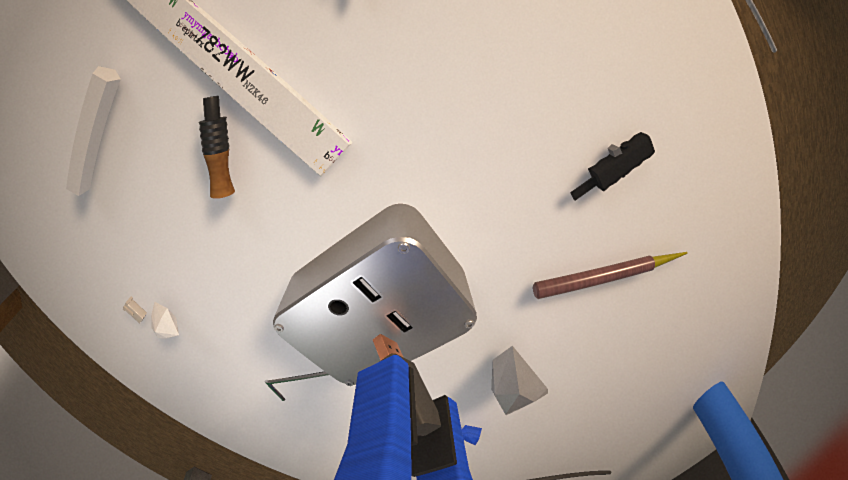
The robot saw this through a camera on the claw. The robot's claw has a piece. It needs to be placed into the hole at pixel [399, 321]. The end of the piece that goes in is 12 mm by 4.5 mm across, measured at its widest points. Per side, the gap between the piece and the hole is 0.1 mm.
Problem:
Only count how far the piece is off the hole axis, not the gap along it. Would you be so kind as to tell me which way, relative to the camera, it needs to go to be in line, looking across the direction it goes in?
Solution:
Toward the camera
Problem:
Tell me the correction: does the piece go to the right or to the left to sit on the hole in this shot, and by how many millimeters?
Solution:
To the right, 6 millimeters
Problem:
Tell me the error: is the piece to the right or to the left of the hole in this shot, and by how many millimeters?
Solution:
To the left, 6 millimeters
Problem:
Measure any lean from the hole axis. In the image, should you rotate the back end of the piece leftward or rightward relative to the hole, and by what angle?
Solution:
Leftward, 20.0°
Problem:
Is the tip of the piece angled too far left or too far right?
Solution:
Too far left
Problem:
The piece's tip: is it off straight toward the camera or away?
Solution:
Toward, by 8.1°.
